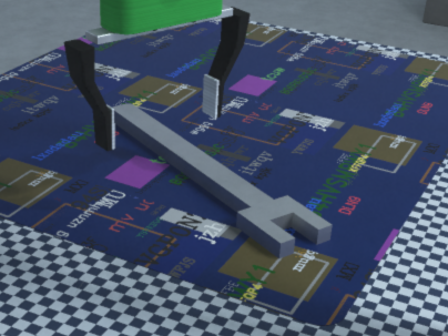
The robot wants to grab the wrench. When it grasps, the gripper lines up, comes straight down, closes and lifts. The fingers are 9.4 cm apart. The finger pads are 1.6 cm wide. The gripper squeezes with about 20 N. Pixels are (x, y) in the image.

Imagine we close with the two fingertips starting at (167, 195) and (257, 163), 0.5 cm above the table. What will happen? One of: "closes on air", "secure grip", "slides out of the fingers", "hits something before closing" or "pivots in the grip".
secure grip
